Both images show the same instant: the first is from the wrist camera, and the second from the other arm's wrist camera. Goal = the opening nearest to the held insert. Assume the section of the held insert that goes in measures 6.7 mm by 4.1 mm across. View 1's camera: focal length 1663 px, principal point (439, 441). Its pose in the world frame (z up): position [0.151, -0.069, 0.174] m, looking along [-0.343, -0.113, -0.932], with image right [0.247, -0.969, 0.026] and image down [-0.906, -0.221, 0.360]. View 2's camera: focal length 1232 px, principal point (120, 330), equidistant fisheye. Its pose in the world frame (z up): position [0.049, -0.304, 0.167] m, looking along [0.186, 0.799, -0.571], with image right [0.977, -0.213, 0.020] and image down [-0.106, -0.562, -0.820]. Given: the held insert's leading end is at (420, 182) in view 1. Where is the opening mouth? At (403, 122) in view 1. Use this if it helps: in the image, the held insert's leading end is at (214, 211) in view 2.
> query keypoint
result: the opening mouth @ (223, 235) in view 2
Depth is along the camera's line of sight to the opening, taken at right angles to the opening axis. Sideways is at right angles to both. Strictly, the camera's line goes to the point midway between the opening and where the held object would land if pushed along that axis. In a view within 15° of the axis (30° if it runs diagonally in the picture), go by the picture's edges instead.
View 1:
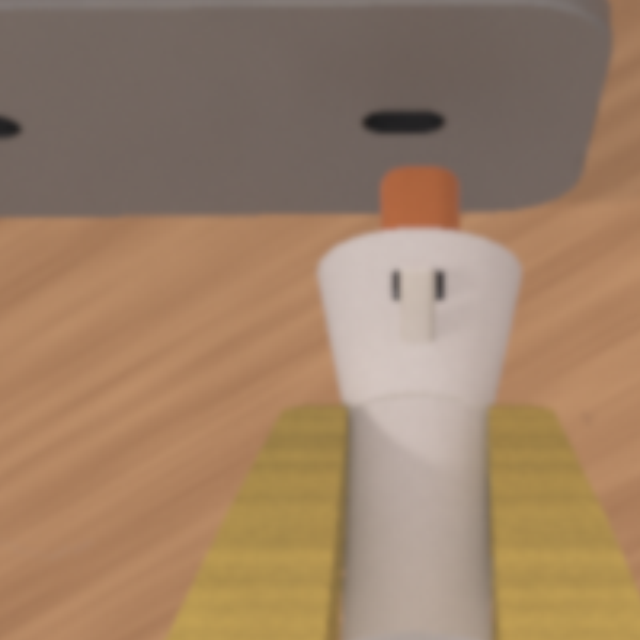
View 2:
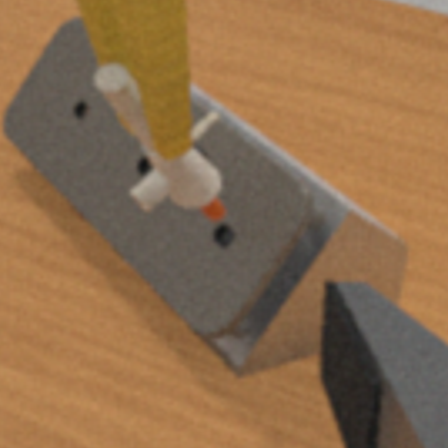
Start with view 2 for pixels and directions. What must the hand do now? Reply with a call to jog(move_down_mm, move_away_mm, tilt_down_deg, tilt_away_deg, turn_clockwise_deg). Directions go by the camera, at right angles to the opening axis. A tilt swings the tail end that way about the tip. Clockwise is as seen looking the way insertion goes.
jog(3.8, 2.0, 18, 2, 1)
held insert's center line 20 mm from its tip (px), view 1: (418, 373)
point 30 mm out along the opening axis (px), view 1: (408, 449)
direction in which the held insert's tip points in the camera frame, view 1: [0.00, -0.83, 0.55]
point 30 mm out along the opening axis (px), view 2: (130, 187)
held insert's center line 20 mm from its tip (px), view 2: (170, 154)
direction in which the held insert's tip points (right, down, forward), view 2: [0.51, 0.54, 0.67]
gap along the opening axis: 7.6 mm
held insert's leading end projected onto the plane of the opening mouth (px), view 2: (236, 223)
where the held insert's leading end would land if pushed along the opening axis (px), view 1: (419, 101)
